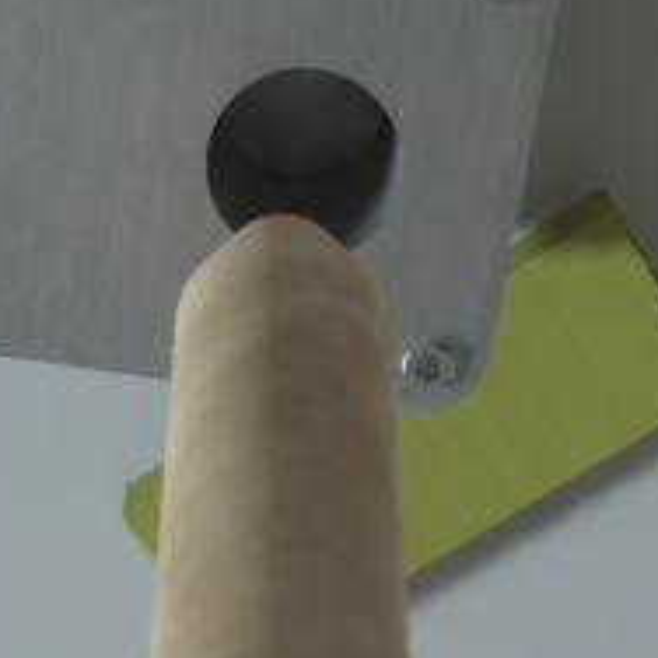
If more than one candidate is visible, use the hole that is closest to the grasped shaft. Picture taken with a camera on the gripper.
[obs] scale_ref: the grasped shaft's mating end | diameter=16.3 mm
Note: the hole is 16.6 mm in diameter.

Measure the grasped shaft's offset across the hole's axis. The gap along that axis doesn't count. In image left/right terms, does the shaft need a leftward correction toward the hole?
No

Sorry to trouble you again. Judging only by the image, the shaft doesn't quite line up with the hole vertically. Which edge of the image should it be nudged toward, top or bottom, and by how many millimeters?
Top, 5 mm

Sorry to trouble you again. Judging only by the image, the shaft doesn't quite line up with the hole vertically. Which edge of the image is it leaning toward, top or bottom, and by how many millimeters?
Bottom, 5 mm

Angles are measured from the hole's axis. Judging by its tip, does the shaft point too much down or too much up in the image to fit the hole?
up
